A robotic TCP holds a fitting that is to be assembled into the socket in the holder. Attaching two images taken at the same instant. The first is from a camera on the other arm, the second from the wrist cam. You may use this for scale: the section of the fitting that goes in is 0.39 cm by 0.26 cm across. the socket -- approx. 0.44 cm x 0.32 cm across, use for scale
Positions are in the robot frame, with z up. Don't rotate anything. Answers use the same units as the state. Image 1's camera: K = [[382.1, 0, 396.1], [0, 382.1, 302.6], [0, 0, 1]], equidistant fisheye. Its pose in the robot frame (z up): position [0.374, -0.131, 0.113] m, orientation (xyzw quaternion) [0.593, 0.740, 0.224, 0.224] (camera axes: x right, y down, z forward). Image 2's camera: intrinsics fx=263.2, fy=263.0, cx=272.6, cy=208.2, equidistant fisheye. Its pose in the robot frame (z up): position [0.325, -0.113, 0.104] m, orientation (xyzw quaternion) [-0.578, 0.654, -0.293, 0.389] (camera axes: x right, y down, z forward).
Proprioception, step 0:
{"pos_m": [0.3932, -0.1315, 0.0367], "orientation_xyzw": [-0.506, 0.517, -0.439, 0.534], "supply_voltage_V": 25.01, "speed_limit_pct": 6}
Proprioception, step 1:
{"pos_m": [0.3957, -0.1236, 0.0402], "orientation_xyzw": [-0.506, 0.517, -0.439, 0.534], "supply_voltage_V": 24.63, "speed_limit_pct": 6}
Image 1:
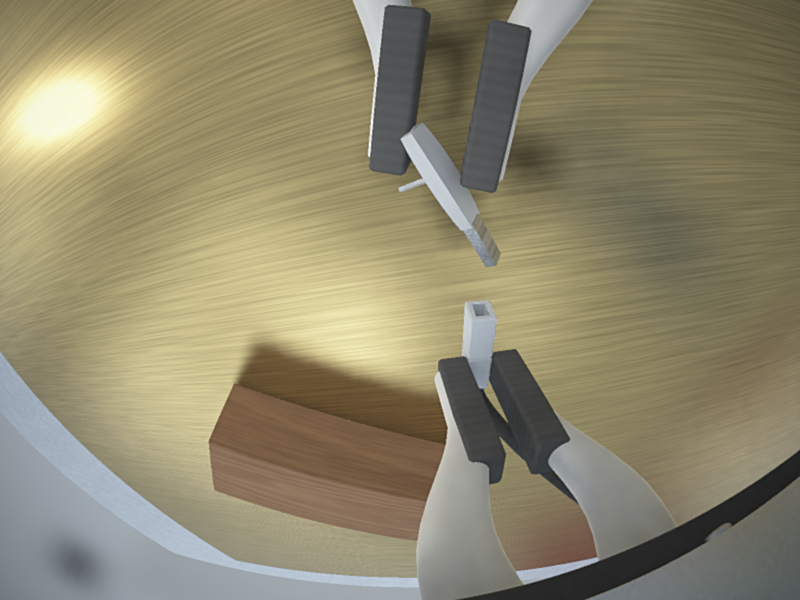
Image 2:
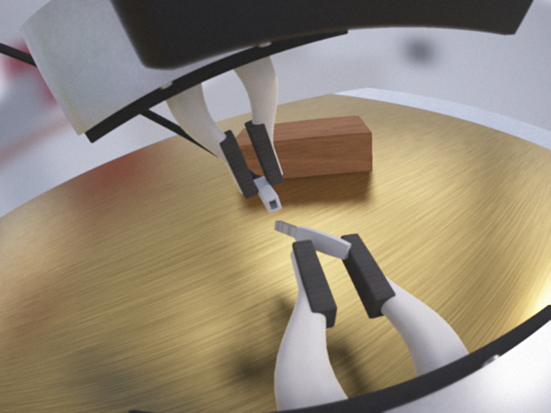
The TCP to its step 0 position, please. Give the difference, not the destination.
[-0.0025, -0.0079, -0.0035]
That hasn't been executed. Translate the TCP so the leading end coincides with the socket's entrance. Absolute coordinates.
[0.4070, -0.1231, 0.0428]
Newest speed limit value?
6%
